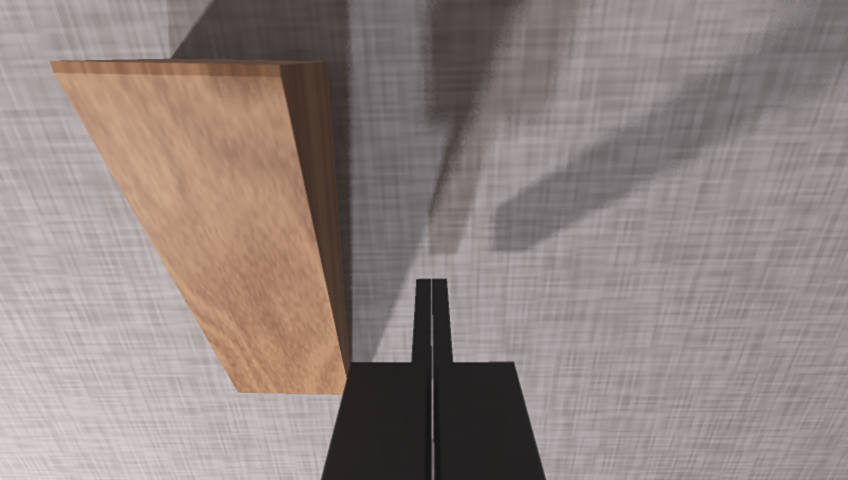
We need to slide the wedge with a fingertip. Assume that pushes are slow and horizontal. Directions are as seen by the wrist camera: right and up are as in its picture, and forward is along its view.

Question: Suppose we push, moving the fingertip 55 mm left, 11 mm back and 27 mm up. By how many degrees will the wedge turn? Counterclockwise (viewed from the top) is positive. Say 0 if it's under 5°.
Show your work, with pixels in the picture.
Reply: The push goes from (431, 298) to (226, 203).
In the picture, it goes mostly left.
The center of mass is at (253, 220).
The push's line passes through the center of mass.
Pushing left, through the center of mass, slides it with almost no turn.
Answer: 0
